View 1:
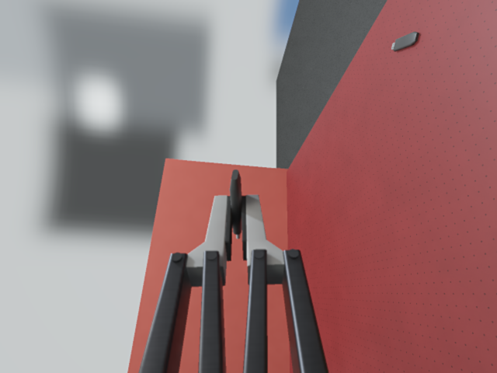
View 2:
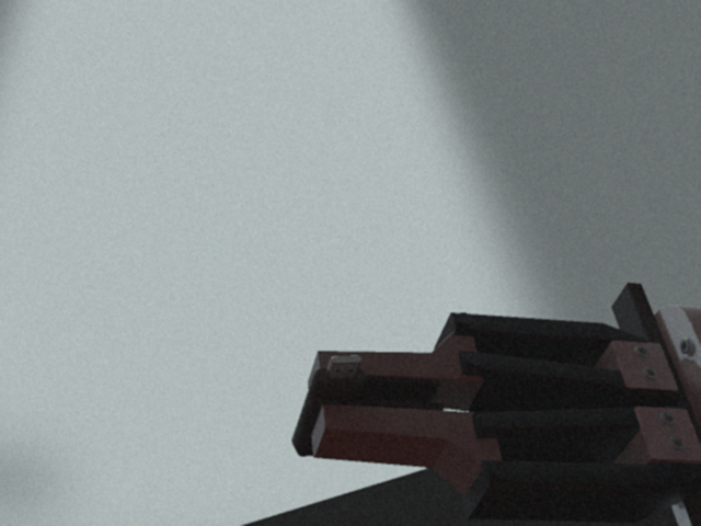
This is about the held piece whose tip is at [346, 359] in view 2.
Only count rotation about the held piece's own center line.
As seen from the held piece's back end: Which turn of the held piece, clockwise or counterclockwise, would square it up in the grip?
Counterclockwise
